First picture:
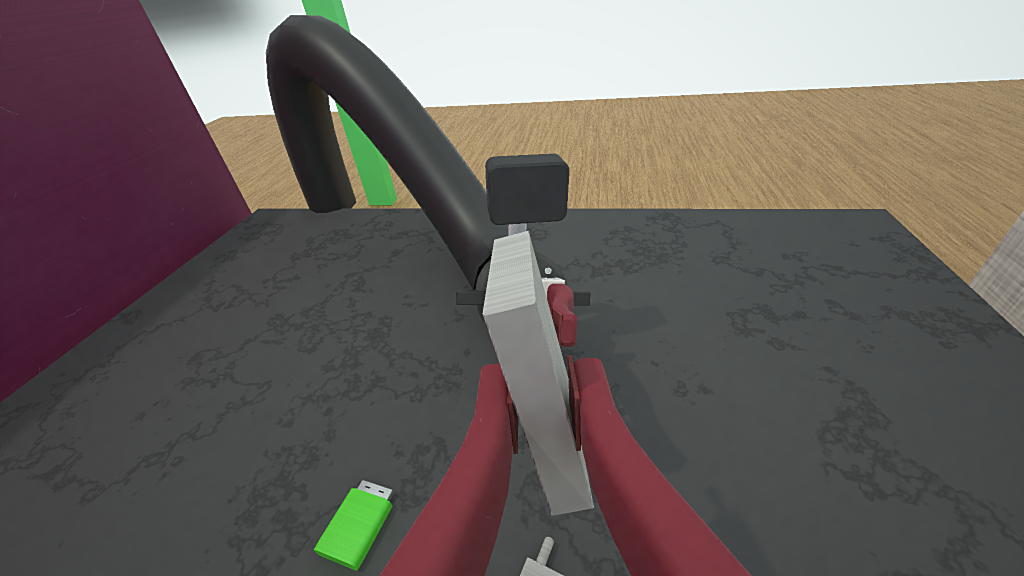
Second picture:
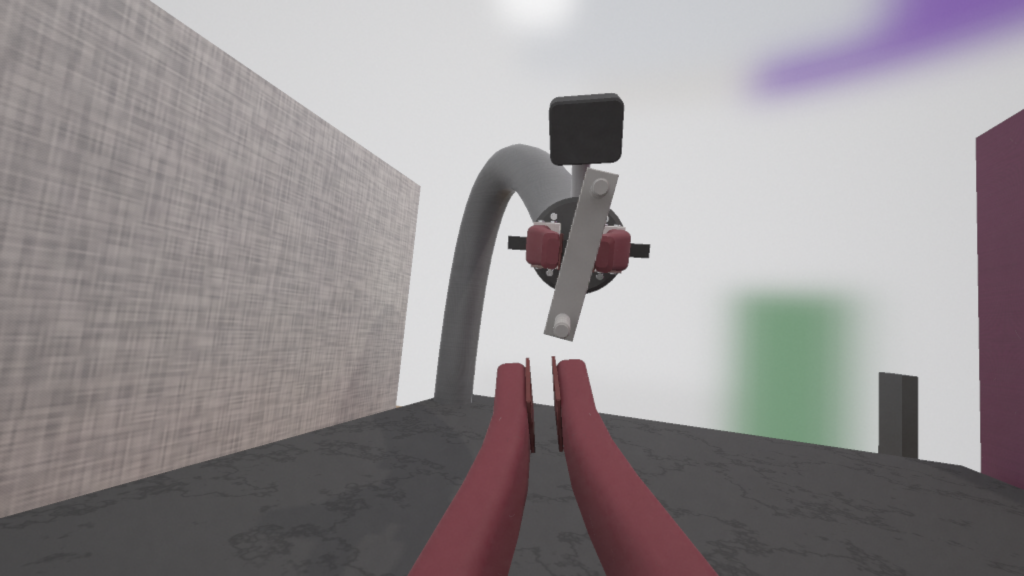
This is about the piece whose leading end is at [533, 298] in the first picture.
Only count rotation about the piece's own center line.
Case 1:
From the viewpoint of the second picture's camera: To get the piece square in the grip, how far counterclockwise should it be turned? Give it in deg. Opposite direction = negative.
10
